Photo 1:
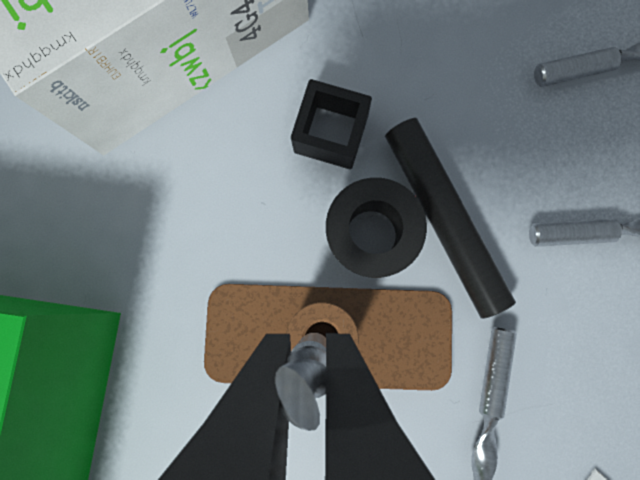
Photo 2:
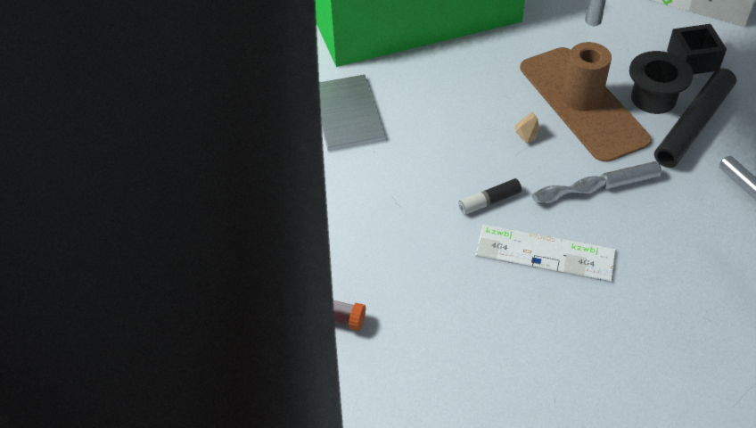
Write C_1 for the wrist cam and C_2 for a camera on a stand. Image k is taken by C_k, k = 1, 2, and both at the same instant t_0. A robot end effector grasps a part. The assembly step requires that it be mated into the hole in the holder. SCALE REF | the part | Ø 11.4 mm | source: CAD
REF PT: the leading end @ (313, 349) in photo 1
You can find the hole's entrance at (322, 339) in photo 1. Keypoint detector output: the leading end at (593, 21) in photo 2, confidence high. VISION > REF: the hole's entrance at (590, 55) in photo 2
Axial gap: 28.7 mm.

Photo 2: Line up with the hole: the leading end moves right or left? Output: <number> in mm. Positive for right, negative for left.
2.8
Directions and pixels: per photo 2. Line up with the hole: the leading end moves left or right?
right
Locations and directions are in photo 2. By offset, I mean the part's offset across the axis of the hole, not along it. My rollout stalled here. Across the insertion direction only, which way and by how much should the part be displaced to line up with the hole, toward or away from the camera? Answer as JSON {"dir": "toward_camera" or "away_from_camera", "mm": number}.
{"dir": "toward_camera", "mm": 0.7}
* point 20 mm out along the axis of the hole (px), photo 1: (321, 343)
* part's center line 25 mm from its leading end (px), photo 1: (311, 357)
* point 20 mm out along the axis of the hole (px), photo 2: (595, 33)
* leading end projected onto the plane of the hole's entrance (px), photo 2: (587, 53)
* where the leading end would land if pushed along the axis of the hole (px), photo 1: (316, 343)
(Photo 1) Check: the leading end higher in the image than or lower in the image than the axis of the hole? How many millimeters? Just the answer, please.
1.6 mm lower
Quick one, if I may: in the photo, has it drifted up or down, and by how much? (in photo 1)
Down, 1.6 mm
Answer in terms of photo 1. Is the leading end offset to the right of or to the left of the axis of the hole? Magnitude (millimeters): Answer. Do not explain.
2.4 mm left
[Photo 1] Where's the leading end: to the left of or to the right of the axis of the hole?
left
